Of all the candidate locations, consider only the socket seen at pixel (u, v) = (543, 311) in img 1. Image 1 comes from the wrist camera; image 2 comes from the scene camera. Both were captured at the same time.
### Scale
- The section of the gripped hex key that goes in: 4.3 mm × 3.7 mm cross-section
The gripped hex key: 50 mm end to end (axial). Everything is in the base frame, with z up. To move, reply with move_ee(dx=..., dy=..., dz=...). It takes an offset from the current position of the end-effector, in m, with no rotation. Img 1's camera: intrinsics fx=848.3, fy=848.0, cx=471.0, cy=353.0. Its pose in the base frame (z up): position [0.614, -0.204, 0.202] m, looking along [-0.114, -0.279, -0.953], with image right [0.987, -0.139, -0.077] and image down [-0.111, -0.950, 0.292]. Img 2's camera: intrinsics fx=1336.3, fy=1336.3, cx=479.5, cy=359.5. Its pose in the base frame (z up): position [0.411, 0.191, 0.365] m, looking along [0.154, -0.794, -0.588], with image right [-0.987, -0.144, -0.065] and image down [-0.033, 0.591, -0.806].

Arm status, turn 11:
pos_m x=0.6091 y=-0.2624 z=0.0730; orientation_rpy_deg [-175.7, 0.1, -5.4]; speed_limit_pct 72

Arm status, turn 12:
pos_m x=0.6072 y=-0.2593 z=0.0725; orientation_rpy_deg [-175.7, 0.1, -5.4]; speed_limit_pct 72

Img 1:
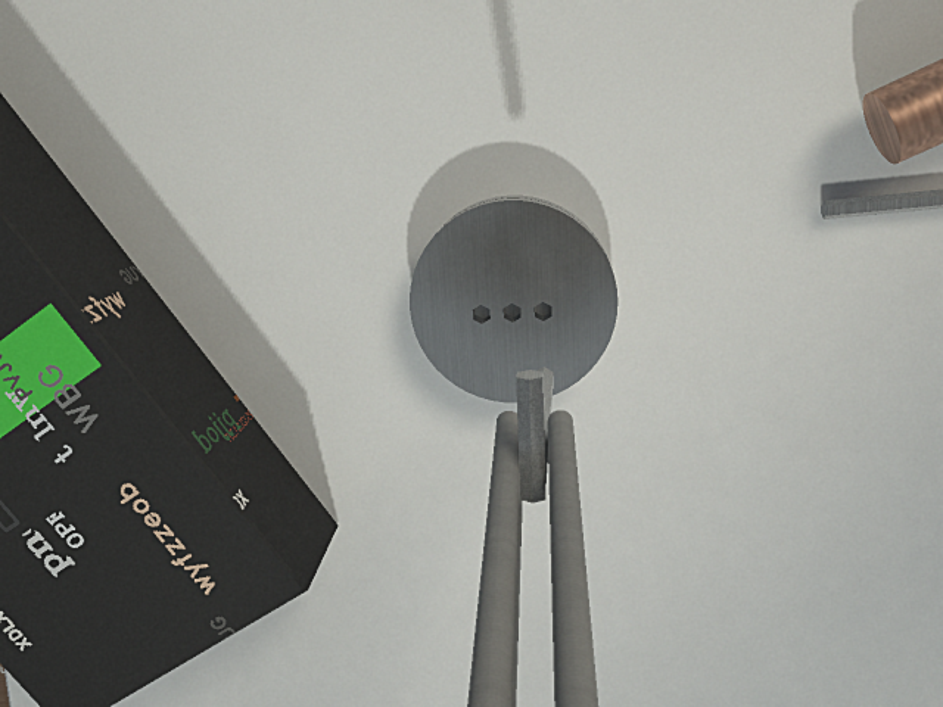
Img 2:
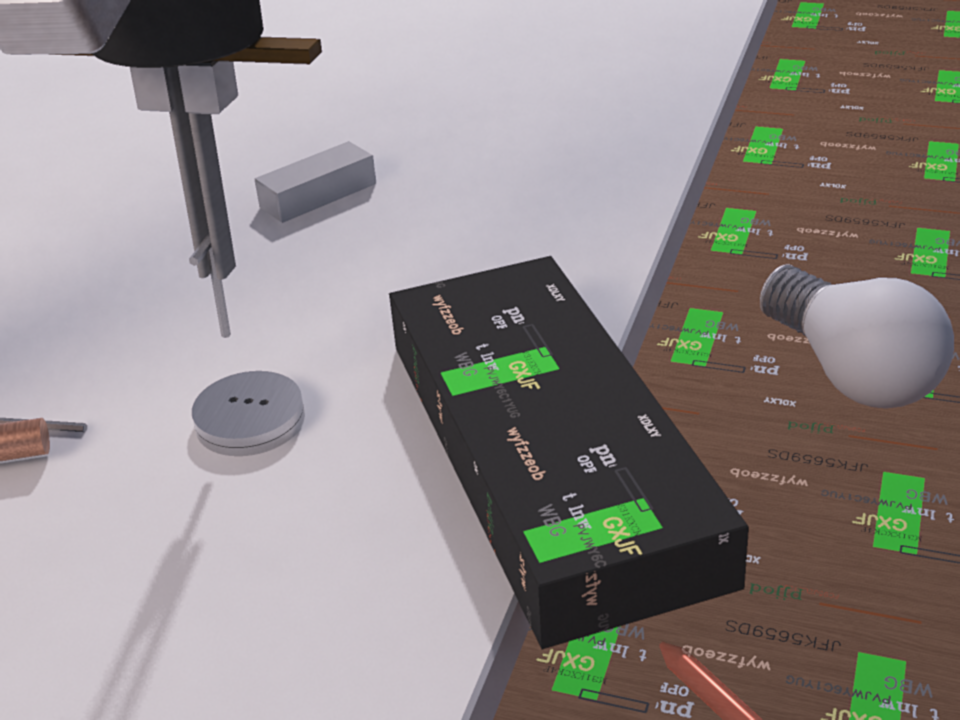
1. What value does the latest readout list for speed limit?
72%
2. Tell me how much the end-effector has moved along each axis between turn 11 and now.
x=-0.0019 y=0.0031 z=-0.0005
